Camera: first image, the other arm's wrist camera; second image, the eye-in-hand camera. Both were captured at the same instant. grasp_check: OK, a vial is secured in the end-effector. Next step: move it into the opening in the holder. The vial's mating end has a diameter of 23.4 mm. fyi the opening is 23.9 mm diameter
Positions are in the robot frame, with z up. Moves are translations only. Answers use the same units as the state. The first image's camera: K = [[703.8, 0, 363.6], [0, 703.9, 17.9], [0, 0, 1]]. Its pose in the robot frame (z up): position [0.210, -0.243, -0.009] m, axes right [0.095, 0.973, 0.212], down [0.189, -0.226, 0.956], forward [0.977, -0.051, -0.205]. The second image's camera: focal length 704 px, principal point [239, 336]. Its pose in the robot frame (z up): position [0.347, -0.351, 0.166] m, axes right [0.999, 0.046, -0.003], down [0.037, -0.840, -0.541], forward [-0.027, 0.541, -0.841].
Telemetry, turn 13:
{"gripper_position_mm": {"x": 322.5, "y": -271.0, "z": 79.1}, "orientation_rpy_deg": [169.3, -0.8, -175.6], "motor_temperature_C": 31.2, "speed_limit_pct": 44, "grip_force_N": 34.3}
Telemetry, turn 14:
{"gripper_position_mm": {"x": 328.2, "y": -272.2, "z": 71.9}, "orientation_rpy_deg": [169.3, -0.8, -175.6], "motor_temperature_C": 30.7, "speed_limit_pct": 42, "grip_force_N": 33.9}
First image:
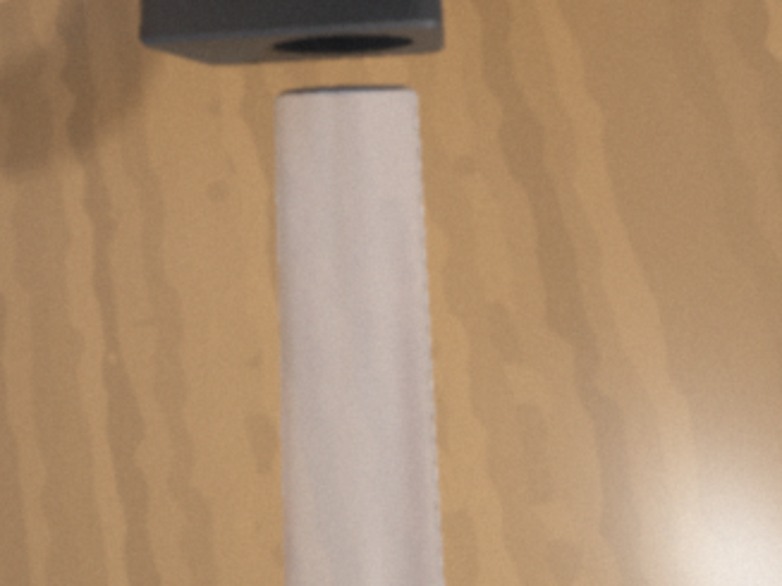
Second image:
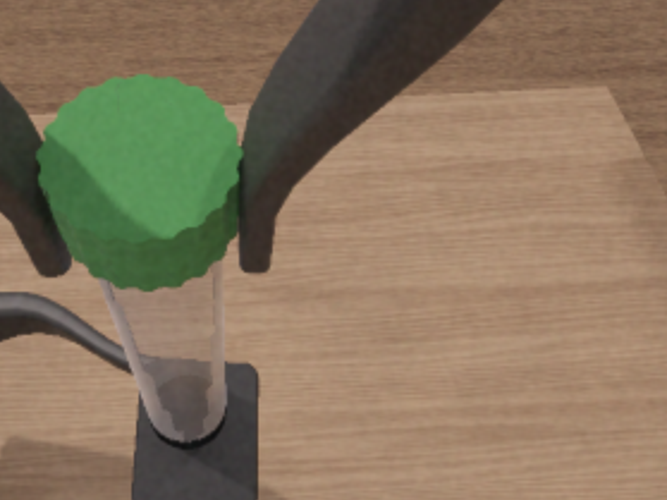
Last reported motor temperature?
30.7 C

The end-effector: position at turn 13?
{"x": 322.5, "y": -271.0, "z": 79.1}
